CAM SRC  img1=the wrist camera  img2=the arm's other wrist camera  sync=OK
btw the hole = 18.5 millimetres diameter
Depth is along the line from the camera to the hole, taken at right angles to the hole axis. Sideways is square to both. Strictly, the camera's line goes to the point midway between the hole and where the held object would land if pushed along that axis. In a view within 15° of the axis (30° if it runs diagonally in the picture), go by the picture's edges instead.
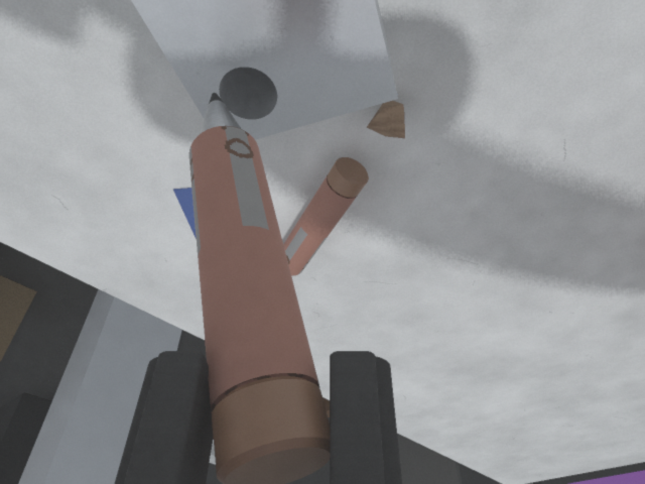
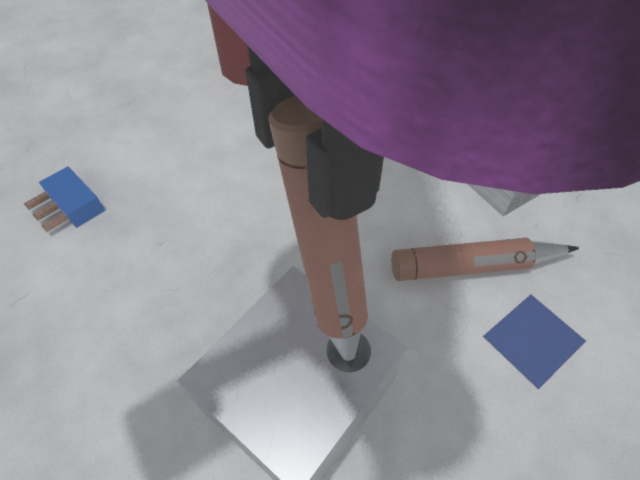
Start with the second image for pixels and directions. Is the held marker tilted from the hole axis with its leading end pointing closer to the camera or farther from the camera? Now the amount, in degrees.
11 deg closer
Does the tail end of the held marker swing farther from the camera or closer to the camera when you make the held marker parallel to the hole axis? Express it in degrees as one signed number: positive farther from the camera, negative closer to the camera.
-11
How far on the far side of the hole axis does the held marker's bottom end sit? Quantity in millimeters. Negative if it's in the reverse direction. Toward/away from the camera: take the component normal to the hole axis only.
-9.7
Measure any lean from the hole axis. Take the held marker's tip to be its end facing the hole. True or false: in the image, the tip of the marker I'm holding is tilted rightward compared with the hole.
True
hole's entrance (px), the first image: [248, 94]
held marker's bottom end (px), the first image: [214, 95]
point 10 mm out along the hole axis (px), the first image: [244, 111]
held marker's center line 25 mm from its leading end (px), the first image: [223, 144]
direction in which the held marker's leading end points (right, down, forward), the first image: [-0.25, -0.72, 0.65]
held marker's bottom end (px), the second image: [350, 365]
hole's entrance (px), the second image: [348, 350]
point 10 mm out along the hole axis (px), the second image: [349, 340]
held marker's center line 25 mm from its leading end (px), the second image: [343, 325]
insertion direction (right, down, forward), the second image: [0.00, 0.58, 0.81]
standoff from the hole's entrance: 9.5 mm
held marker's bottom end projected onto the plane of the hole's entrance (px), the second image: [349, 373]
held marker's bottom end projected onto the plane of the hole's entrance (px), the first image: [219, 78]
